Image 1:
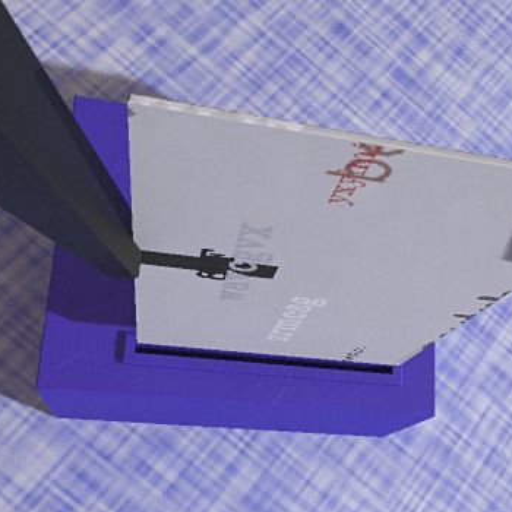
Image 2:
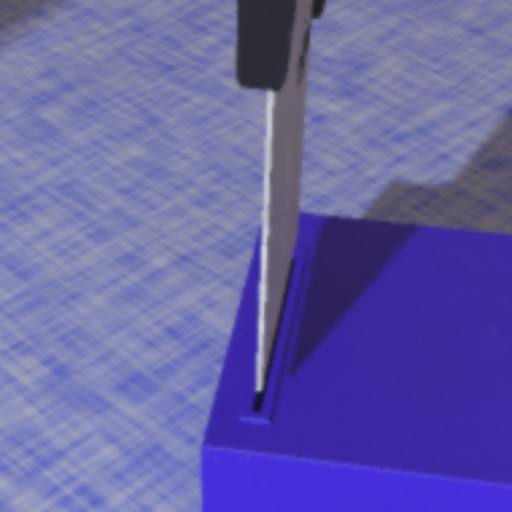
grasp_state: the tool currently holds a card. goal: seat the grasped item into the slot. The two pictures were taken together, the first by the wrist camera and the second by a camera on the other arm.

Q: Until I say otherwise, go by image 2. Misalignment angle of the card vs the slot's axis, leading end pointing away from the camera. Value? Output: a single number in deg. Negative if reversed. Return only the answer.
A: -0.2

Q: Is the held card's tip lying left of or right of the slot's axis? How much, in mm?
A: 0.3 mm right
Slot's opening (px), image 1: (270, 359)
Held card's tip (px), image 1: (274, 352)
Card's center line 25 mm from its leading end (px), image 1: (298, 319)
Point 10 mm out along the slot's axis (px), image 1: (278, 348)
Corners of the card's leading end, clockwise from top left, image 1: (145, 339), (392, 361), (392, 365), (144, 343)
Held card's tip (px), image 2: (278, 307)
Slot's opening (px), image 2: (276, 326)
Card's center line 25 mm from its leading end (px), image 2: (283, 206)
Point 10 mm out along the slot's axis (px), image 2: (278, 289)
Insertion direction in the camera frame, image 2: [0.00, 0.64, 0.77]
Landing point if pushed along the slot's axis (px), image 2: (277, 326)
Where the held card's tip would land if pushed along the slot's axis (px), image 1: (270, 358)

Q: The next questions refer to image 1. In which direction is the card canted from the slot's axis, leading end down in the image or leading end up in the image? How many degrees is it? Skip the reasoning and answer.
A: 0.0°
